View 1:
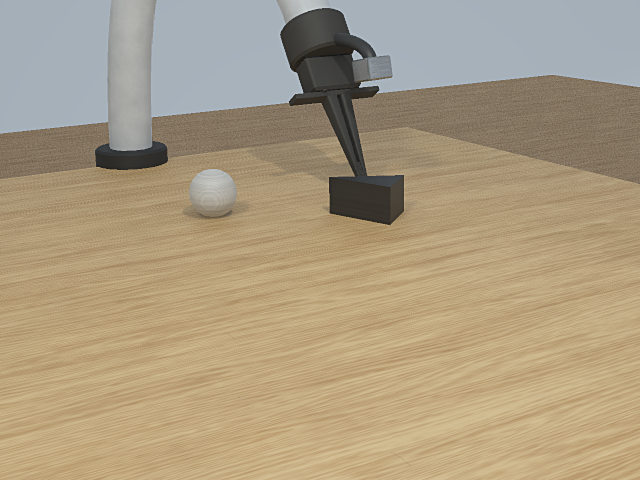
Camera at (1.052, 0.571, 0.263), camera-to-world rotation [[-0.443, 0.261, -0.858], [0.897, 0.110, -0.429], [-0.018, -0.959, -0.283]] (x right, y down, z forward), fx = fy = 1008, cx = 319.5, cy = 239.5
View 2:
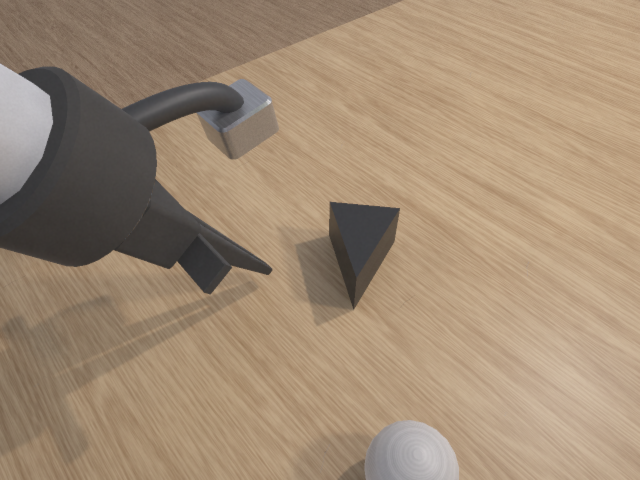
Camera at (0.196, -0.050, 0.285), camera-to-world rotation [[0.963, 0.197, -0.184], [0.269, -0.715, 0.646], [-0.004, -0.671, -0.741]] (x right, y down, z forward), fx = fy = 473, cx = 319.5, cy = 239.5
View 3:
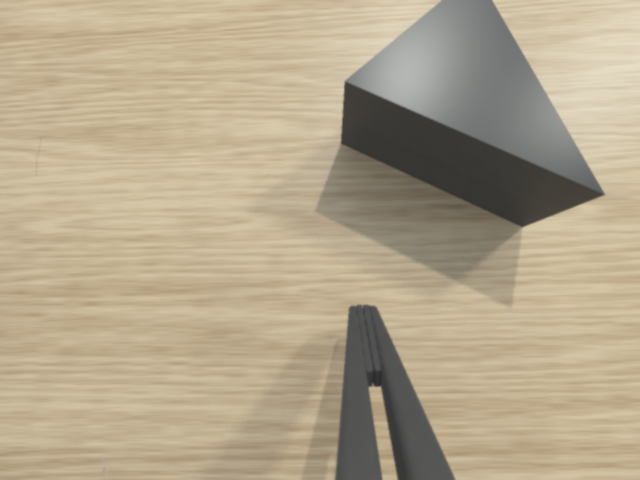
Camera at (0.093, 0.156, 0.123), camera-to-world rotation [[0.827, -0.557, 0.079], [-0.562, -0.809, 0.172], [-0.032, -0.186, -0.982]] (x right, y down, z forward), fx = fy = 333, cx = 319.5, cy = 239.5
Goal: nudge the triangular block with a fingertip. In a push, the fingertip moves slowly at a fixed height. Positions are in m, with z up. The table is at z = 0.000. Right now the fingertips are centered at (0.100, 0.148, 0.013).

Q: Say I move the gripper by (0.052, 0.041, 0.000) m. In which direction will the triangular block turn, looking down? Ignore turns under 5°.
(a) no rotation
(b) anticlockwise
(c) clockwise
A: c
